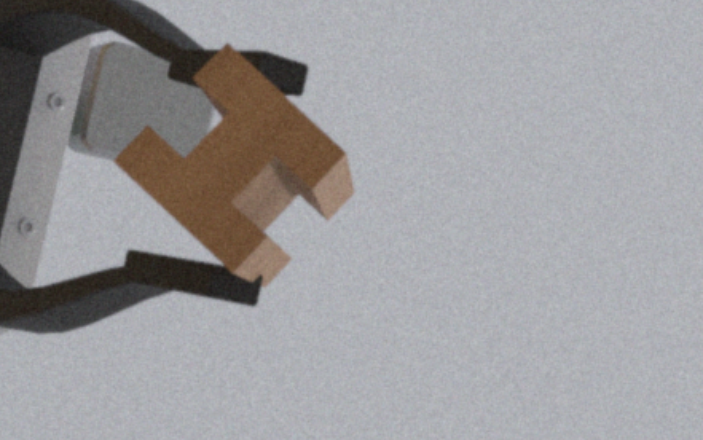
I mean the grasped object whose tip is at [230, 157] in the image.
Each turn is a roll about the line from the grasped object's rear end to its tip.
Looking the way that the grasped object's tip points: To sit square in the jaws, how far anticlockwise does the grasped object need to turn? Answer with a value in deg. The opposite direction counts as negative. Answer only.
-31
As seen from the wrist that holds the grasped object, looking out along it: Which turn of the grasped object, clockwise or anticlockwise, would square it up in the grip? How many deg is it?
31° clockwise
